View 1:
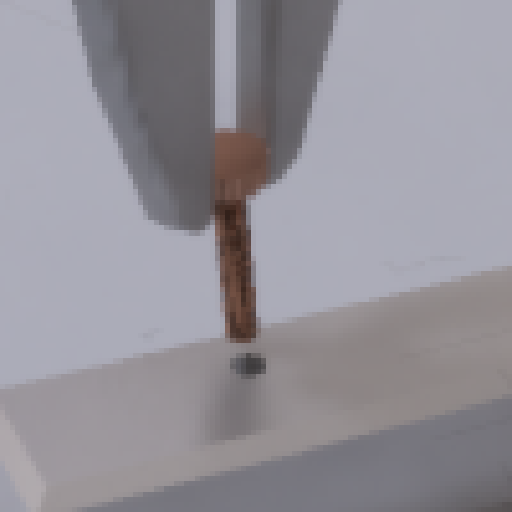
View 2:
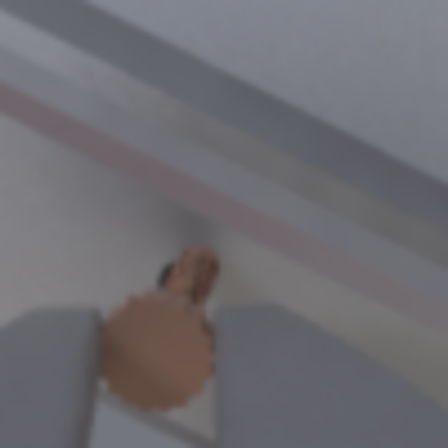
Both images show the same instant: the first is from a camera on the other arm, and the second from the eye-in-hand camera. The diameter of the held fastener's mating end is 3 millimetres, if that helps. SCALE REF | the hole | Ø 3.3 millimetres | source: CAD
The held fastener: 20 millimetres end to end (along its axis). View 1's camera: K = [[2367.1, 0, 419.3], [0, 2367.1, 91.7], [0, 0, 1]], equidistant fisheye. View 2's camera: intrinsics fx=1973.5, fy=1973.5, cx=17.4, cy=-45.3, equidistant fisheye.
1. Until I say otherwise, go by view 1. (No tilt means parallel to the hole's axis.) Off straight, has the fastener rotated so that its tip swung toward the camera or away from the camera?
Away from the camera
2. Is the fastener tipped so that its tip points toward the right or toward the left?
Its tip points toward the right.
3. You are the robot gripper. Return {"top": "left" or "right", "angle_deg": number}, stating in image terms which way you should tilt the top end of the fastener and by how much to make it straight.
{"top": "right", "angle_deg": 4}
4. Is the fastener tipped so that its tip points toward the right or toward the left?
Its tip points toward the right.
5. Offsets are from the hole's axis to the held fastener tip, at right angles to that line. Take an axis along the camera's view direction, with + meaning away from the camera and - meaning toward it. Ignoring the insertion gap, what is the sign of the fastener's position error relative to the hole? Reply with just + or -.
+
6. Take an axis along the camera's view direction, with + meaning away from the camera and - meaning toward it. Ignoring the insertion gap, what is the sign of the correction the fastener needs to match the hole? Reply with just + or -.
-
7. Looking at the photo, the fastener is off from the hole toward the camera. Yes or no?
No
